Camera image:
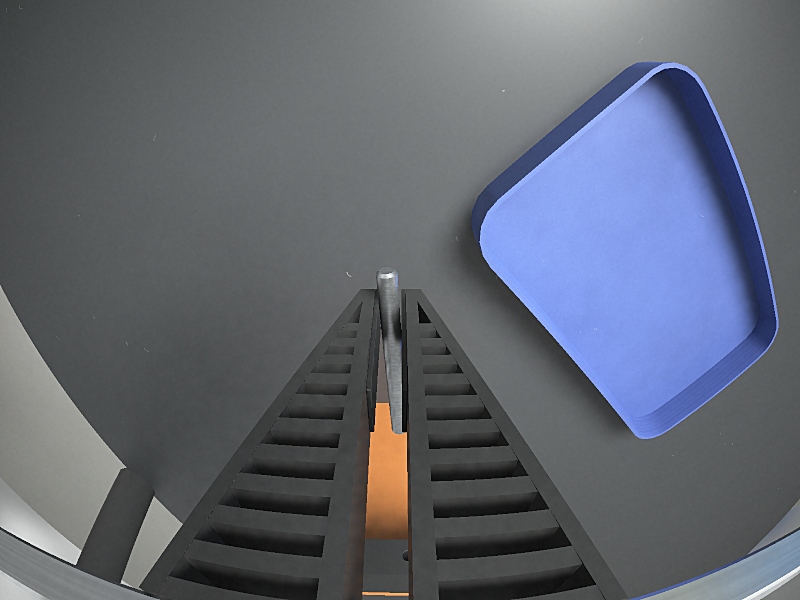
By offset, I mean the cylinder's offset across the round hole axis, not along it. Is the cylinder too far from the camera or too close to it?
Too far from the camera, by 4.8 mm.
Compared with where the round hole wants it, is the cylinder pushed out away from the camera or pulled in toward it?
Pushed out
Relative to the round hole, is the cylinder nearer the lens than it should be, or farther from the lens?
Farther
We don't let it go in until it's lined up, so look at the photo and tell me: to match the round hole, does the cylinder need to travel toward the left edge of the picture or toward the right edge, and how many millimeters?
Toward the right edge, 3.6 mm
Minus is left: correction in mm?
3.6 mm
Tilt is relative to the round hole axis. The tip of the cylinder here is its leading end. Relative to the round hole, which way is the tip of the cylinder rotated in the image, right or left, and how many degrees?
Right, 3 degrees
